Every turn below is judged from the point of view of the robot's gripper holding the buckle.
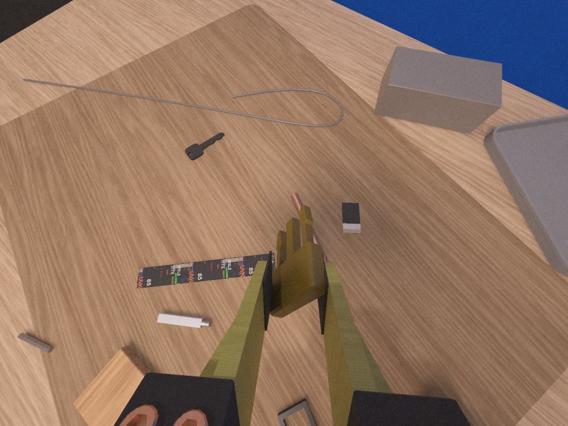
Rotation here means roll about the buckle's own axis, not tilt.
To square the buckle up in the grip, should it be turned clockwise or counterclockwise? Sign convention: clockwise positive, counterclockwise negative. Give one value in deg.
-32

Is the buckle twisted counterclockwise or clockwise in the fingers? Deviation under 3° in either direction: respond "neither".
Clockwise
